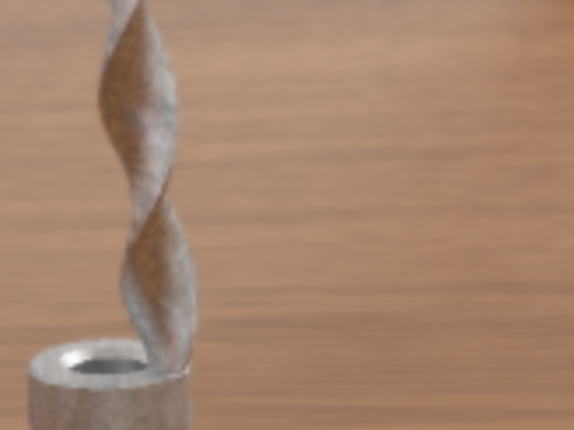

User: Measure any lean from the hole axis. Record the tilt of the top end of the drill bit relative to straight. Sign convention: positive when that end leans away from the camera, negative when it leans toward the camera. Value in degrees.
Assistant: -9.3°
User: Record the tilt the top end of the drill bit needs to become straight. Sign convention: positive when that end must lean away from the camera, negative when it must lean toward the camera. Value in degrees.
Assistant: 9.3°
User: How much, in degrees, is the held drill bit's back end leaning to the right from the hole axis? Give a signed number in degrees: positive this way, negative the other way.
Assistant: -4.5
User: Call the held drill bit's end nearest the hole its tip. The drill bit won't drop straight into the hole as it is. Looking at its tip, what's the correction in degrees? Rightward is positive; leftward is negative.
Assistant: -4.5°
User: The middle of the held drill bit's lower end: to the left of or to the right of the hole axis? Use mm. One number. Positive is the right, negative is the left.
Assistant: +5.0
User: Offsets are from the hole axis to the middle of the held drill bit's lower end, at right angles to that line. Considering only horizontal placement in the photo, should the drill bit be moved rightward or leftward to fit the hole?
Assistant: It should be moved leftward.
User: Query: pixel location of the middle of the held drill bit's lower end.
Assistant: (167, 358)
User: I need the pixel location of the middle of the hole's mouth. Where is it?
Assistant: (108, 360)
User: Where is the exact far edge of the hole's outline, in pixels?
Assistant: (108, 349)
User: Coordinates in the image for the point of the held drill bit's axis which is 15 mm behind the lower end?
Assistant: (148, 194)
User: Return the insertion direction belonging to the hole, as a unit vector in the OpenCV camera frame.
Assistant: [0.04, 0.98, 0.19]
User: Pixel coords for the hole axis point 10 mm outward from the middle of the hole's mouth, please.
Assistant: (105, 246)
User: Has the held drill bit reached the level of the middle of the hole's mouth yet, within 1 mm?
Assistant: yes
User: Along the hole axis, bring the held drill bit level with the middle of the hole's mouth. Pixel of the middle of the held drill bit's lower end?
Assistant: (167, 365)
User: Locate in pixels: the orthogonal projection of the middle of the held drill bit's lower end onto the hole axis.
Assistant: (108, 353)
